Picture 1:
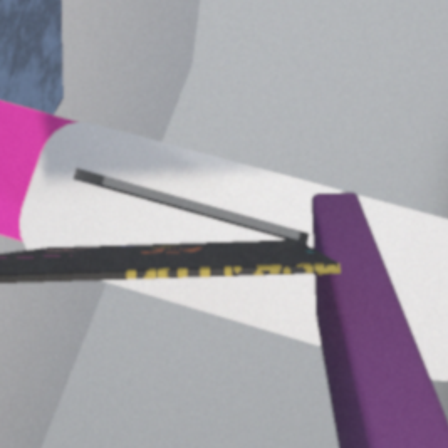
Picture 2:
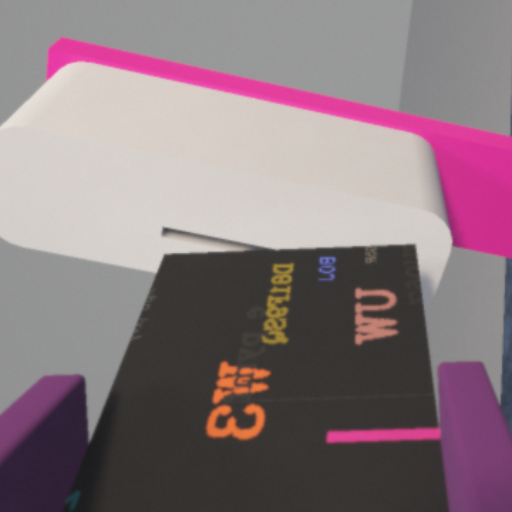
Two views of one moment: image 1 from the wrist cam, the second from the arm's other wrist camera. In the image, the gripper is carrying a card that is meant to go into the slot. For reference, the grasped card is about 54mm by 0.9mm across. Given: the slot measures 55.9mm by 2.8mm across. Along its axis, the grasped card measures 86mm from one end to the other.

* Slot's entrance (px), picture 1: [189, 205]
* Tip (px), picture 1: [171, 245]
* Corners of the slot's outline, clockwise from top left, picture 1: [76, 167], [309, 233], [307, 245], [72, 179]
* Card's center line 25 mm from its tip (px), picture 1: [155, 250]
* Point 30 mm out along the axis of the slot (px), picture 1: [175, 204]
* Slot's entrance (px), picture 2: [282, 255]
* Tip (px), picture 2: [289, 249]
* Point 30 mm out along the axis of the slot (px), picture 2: [266, 352]
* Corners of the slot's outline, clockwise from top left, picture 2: [162, 226], [401, 274], [398, 283], [160, 236]
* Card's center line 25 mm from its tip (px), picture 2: [278, 334]
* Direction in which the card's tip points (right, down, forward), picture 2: [0.00, -0.43, 0.90]
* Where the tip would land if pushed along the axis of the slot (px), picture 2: [293, 226]
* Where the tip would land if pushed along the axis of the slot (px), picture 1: [175, 243]
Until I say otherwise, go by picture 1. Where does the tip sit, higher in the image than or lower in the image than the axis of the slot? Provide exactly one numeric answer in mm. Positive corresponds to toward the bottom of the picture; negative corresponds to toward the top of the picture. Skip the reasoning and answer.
8
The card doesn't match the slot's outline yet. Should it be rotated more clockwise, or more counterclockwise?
It should be rotated more clockwise.
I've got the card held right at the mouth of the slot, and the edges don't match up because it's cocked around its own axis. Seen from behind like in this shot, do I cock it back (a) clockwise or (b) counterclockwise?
a
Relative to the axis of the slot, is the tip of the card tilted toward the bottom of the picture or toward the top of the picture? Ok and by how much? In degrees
1 degree down
